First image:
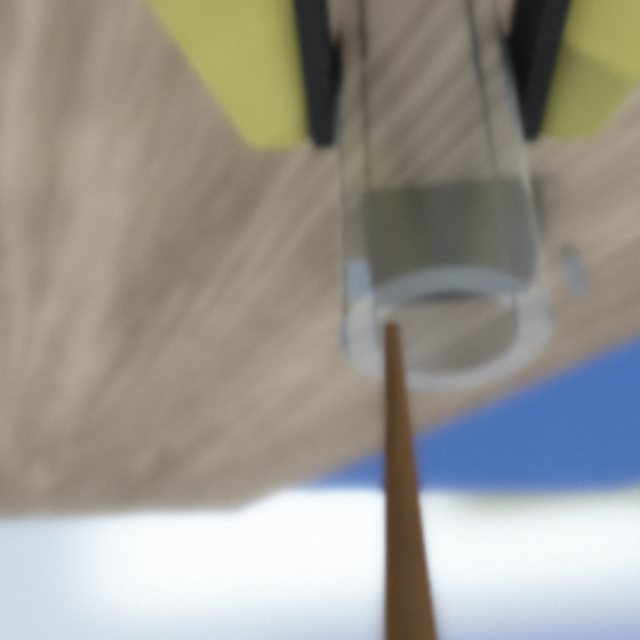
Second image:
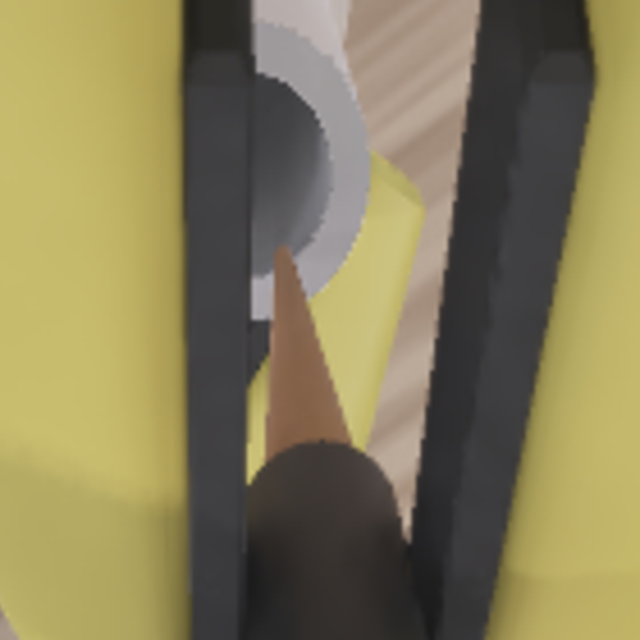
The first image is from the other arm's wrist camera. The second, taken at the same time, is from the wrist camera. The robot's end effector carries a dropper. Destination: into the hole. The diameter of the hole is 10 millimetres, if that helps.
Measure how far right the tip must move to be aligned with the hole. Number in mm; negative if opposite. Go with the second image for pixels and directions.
-2.2

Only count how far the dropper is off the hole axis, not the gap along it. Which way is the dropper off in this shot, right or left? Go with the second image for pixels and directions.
It's off to the right.

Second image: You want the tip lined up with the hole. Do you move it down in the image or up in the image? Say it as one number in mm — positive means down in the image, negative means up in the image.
-3.7

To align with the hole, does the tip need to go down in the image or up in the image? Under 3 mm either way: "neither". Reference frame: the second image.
up
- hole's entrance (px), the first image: (446, 336)
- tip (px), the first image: (391, 326)
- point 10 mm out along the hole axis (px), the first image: (459, 467)
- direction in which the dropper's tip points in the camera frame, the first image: [-0.06, -0.90, 0.44]
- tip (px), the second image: (283, 255)
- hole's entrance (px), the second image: (247, 179)
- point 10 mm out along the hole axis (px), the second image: (251, 226)
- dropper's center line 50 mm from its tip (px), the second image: (329, 618)
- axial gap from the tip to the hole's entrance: 0.5 mm
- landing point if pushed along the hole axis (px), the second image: (282, 252)
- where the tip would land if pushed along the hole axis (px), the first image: (391, 320)

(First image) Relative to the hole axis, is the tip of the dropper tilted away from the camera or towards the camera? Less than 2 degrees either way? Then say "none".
none
